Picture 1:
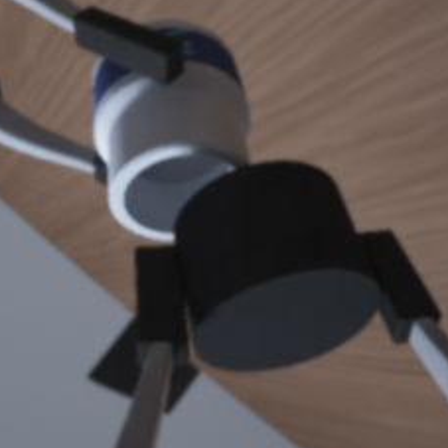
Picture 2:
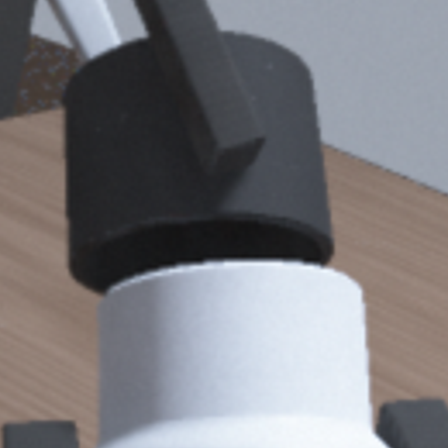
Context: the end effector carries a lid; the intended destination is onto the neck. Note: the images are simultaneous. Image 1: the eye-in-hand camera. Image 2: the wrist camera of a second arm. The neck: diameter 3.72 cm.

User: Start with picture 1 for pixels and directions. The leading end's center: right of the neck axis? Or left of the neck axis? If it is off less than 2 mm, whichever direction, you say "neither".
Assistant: Right
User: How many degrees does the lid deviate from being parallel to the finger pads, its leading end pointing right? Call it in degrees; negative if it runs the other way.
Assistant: -4
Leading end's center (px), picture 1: (258, 220)
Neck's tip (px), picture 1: (183, 197)
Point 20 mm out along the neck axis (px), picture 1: (192, 262)
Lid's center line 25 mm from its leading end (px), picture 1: (283, 308)
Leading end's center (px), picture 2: (201, 265)
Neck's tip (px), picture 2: (229, 299)
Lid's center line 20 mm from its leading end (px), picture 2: (192, 149)
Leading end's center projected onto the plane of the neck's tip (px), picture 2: (204, 328)
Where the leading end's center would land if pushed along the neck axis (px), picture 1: (250, 189)
